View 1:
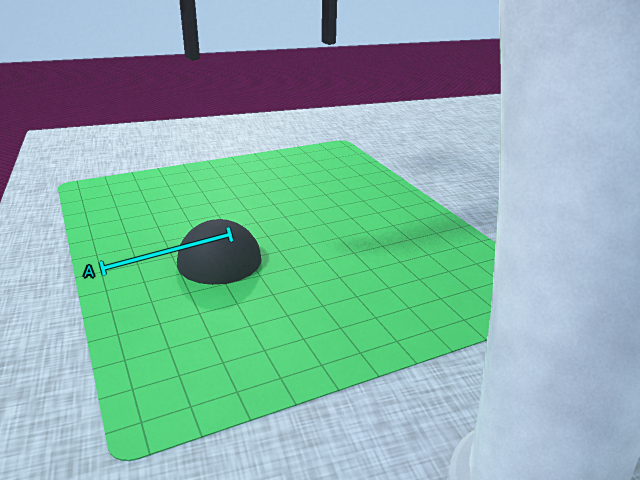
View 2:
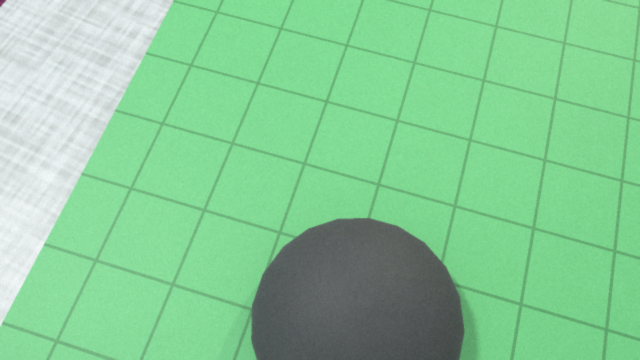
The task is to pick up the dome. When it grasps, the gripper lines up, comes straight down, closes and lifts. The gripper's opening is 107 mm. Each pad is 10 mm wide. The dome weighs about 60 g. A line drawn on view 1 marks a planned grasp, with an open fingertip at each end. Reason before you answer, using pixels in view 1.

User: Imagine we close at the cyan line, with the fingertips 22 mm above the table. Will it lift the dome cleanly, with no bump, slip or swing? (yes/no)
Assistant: Open fingertips: (102, 268) and (229, 234)
Way in: a finger hits the dome at (231, 223).
Answer: no
